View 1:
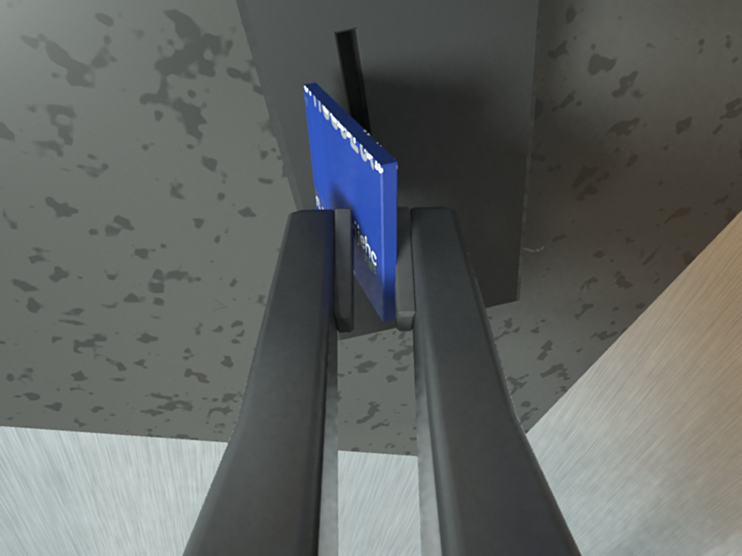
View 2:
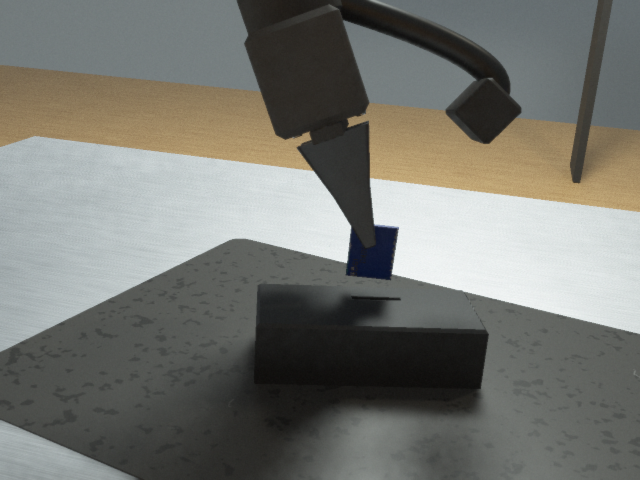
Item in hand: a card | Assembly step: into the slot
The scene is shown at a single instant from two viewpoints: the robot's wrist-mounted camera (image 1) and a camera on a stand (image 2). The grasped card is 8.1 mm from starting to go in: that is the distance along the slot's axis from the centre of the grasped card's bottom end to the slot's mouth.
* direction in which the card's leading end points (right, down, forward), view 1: [-0.37, -0.57, 0.73]
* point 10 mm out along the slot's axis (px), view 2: x=377, y=280
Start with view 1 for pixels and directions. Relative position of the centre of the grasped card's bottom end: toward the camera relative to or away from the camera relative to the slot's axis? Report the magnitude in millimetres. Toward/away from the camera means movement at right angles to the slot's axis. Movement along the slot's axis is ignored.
away, 3.0 mm
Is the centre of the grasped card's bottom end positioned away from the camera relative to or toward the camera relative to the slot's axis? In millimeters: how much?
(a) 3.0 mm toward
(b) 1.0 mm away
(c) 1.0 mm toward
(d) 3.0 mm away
d
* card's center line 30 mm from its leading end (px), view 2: x=374, y=228
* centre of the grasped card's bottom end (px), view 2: x=368, y=277
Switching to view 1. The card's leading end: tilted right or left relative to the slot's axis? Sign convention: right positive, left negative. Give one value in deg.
-13
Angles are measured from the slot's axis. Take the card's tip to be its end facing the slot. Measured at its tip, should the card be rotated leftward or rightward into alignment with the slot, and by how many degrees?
Rightward, 13°
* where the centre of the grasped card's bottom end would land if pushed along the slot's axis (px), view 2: x=367, y=291
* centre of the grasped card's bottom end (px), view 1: x=316, y=154
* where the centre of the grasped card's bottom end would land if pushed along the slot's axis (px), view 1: x=313, y=134
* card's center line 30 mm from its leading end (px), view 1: x=383, y=244
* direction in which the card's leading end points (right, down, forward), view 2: [-0.07, 0.84, 0.53]
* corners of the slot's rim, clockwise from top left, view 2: x=351, y=296, x=399, y=297, x=400, y=300, x=352, y=298
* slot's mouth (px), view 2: x=376, y=298
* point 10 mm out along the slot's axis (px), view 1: x=366, y=128
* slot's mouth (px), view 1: x=358, y=105
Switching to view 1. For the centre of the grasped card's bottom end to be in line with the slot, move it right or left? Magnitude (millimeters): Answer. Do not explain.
right, 9.4 mm
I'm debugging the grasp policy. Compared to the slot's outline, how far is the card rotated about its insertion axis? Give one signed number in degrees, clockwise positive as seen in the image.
7°
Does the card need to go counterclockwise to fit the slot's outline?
Yes
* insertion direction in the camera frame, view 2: [-0.06, 0.94, 0.34]
